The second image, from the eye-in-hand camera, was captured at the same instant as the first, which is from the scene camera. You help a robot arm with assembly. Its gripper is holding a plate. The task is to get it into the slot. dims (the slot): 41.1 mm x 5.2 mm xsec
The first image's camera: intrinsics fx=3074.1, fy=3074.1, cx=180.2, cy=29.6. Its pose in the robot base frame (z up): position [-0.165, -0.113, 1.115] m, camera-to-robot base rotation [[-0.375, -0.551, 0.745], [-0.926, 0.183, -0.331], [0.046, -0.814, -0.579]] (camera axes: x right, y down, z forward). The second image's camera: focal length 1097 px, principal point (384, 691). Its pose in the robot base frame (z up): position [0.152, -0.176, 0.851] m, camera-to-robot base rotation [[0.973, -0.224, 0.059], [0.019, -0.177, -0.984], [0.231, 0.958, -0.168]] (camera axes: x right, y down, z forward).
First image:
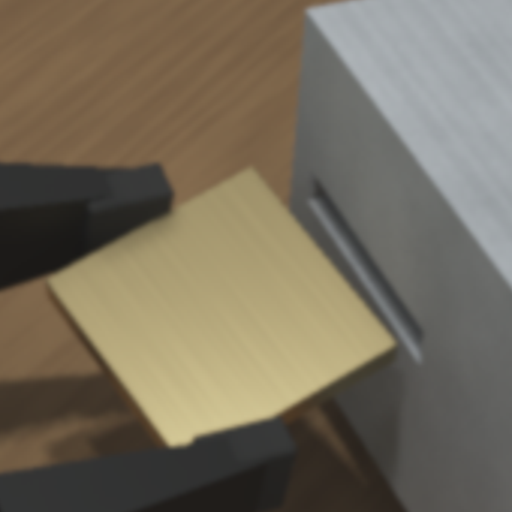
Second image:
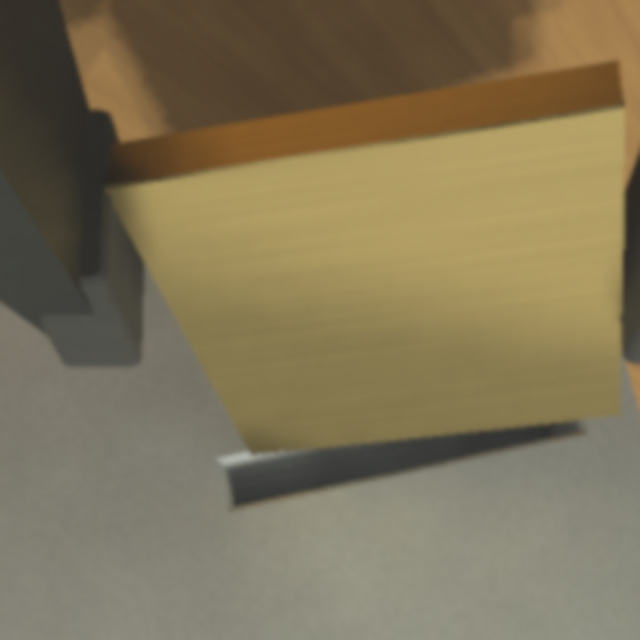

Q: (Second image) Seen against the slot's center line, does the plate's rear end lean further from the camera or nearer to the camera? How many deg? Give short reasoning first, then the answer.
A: Leading end at (430, 418)
30 mm back along its center line: (377, 215)
If it were straight, that would be at (451, 266)
The difference has a component of 50.2 px further from the camera
At about 10.8 px/mm, that's 50.2 / 10.8 = 4.6 mm
Its rear end leans asin(4.6 / 30) = 9° that way, so its leading end points nearer to the camera
=> 9° further
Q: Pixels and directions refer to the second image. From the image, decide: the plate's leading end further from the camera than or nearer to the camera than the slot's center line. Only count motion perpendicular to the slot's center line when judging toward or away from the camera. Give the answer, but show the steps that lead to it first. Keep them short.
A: The second image: leading end at (430, 418), slot at (403, 446)
The first image: leading end at (323, 261), slot at (363, 263)
Let g be the gap along the axis, d the offset away from the second image's camera, and s the offset to the right in the second image
s ≈ 2.6 mm
In the second image it looks 3.3 mm out along the axis: 0.39 g + 0.92 d - 0.02 s = 3.3
In the first image it looks 6.1 mm out along the axis: 0.93 g + 0.33 d + 0.17 s = 6.1
Solving: g = 5.6 mm, d = 1.3 mm
=> further
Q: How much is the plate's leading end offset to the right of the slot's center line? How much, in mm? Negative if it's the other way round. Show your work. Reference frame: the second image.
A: Leading end at (430, 418), slot at (403, 446)
Gap along the axis ≈ 5.6 mm
Pushed straight in, it lands at (427, 438)
Its miss has a component of 22.7 px to the right
Scale that way ≈ 8.68 px/mm
Offset = 22.7 / 8.68 = 2.6 mm
=> 2.6
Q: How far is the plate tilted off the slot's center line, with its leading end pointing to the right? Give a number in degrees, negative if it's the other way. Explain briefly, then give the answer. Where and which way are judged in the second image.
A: Leading end at (430, 418)
30 mm back along its center line: (377, 215)
If it were straight, that would be at (451, 266)
The difference has a component of 80.4 px to the left
At about 11.86 px/mm, that's 80.4 / 11.86 = 6.8 mm
Its rear end leans asin(6.8 / 30) = 13° that way, so its leading end points to the right
=> 13
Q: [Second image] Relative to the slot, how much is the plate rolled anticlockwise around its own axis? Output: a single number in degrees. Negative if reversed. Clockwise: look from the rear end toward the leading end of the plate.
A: -12
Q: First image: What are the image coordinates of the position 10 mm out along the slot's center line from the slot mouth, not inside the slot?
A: (305, 276)
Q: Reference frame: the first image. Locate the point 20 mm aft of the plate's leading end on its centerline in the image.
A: (218, 320)
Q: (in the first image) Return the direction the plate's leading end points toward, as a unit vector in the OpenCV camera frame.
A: [0.84, -0.45, 0.31]
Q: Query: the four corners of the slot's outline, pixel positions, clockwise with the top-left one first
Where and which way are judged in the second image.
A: (223, 463), (569, 388), (581, 429), (233, 505)
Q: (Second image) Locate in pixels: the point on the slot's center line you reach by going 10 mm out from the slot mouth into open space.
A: (406, 408)
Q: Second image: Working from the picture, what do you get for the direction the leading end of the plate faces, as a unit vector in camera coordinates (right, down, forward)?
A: [0.19, 0.35, 0.92]
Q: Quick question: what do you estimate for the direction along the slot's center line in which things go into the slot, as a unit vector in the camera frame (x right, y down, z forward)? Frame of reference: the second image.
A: [-0.02, 0.18, 0.98]
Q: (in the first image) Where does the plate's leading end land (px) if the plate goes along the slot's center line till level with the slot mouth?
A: (355, 253)
